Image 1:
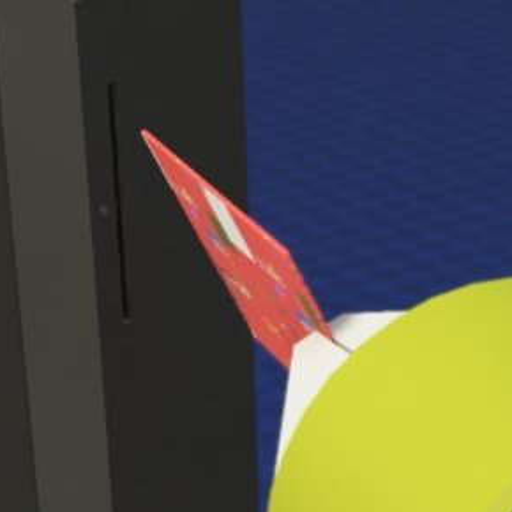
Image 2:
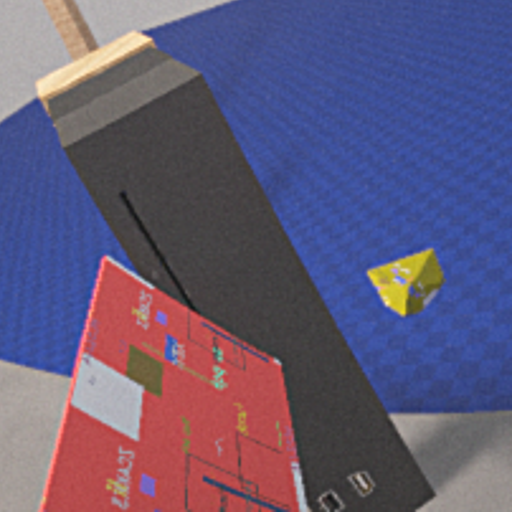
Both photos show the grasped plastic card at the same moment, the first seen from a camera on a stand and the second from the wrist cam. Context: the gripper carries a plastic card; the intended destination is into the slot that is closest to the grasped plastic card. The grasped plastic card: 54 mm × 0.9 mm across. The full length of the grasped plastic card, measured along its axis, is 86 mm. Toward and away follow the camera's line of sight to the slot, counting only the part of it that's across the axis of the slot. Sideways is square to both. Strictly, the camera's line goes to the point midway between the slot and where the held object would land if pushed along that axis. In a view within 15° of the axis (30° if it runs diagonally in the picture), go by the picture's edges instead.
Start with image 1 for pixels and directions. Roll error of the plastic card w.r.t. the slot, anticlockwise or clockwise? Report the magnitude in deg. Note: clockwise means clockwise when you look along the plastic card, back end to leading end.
25° anticlockwise

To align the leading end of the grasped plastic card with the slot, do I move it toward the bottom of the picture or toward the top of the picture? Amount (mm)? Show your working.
Leading end at (201, 236), slot at (119, 206)
Gap along the axis ≈ 31.7 mm
Pushed straight in, it lands at (119, 201)
Its miss has a component of 4.5 px toward the top of the picture
Scale that way ≈ 4.5 px/mm
Offset = 4.5 / 4.5 = 1.0 mm
Answer: 1.0 mm down

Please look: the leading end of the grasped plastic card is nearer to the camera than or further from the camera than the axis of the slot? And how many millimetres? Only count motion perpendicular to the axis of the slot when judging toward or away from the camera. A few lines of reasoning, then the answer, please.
Image 1: leading end at (201, 236), slot at (119, 206)
Image 2: leading end at (195, 314), slot at (167, 268)
Let g be the gap along the axis, d the offset away from image 1's camera, and s the offset downward in image 1
s ≈ -1.0 mm
In image 1 it looks 18.3 mm out along the axis: 0.59 g + 0.8 d = 18.3
In image 2 it looks 0.0 mm across the axis (right is positive): 0.86 d - 0.5 s = 0.0
Solving: g = 31.8 mm, d = -0.6 mm
Answer: 0.6 mm nearer

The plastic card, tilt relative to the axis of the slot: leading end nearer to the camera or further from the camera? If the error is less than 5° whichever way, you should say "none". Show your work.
If it were straight, the plastic card would be seen about 39° from end-on
It's seen about 25° from end-on
Its back end leans 39 - 25 = 14° nearer to the camera, so its leading end points further from the camera
Answer: Further

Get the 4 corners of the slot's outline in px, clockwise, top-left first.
(109, 91), (114, 89), (129, 315), (124, 317)

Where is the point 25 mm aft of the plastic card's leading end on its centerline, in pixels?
(239, 271)

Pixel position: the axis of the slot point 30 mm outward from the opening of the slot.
(196, 239)

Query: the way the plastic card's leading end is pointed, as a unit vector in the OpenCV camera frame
[-0.32, -0.45, 0.84]

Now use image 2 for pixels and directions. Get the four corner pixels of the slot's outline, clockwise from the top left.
(121, 197), (126, 195), (210, 330), (206, 332)

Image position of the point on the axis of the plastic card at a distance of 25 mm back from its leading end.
(195, 378)

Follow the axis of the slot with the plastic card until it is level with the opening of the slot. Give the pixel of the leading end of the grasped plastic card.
(165, 265)
